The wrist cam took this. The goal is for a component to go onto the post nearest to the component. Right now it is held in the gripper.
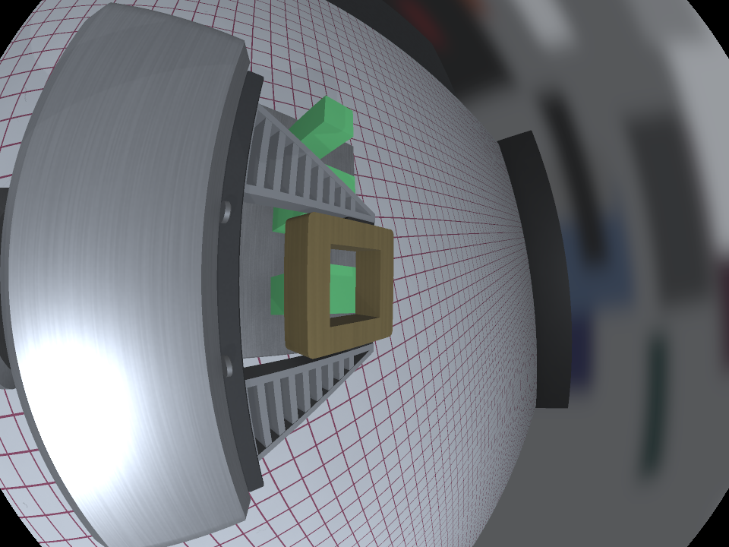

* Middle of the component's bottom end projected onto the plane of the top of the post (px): [320, 285]
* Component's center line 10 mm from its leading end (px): [351, 284]
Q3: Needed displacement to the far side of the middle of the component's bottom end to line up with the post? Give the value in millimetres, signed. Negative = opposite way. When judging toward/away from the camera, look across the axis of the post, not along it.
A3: 10.9
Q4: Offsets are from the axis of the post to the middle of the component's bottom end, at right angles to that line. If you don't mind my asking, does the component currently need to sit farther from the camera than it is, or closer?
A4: farther
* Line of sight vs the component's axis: 43.0 deg
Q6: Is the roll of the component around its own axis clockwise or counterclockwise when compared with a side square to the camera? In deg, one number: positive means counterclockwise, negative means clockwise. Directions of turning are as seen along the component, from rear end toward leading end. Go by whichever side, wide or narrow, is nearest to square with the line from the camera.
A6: 3.3
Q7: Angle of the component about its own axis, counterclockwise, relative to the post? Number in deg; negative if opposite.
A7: 4.4
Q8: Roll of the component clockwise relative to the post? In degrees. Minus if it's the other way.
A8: -4.4
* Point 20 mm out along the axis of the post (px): [376, 284]
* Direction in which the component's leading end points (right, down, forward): [-0.77, -0.01, 0.64]
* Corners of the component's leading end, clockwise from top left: [285, 217], [369, 232], [368, 331], [284, 350]
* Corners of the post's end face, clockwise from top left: [321, 262], [357, 267], [359, 312], [322, 313]
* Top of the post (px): [341, 289]
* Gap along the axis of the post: 7.7 mm
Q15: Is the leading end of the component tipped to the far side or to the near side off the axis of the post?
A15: Near side
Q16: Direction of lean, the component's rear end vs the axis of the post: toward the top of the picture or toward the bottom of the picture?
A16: Down
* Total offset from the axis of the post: 11.2 mm
